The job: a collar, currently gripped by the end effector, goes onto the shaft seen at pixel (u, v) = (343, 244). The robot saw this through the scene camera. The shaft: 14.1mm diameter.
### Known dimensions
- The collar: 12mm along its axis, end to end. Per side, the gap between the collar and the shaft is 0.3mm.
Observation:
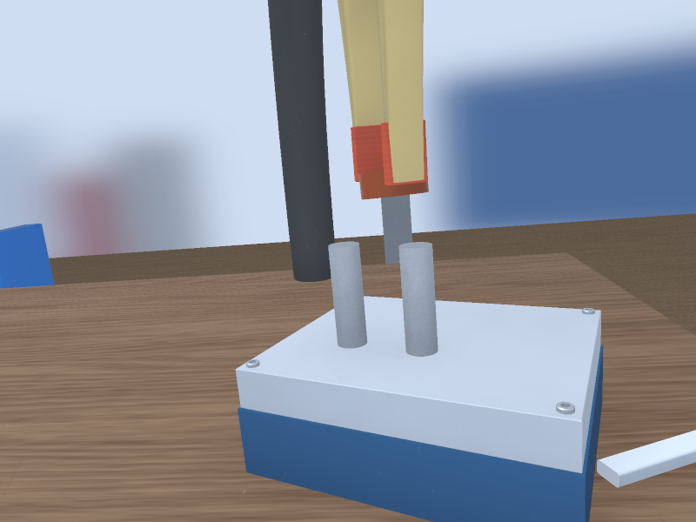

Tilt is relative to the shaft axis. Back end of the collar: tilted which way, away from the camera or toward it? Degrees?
Away from the camera, 4°
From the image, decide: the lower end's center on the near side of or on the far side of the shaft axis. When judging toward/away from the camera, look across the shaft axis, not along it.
far side
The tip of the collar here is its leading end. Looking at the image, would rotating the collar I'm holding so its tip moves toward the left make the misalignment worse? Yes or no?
No
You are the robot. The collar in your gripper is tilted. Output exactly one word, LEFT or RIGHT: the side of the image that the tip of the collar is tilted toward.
RIGHT
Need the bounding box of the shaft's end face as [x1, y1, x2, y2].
[328, 241, 359, 247]
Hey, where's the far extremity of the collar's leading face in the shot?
x=393, y=195
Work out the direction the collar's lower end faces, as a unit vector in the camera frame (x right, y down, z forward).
[0.11, 0.99, 0.13]
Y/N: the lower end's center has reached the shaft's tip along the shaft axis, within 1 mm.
no
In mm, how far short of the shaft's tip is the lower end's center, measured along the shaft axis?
18.1 mm
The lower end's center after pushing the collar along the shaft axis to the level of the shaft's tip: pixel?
x=397, y=232
